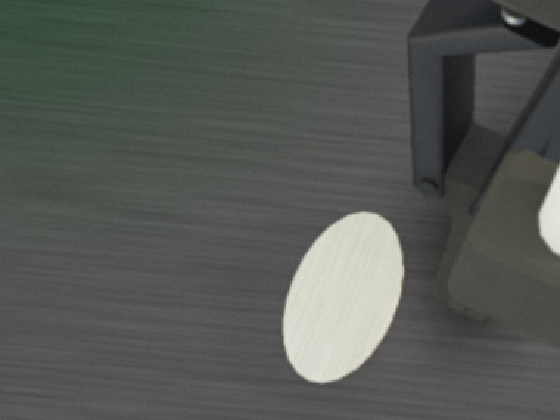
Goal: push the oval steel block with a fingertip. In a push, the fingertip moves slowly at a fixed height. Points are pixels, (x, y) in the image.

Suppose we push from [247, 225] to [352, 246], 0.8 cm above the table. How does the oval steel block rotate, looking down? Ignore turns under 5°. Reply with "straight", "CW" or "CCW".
CW
